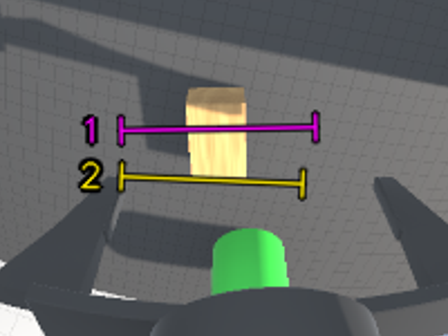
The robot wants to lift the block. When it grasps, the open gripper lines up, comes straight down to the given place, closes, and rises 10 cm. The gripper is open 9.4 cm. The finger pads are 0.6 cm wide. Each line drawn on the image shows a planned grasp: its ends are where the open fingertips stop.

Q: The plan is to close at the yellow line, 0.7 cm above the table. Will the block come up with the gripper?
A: No
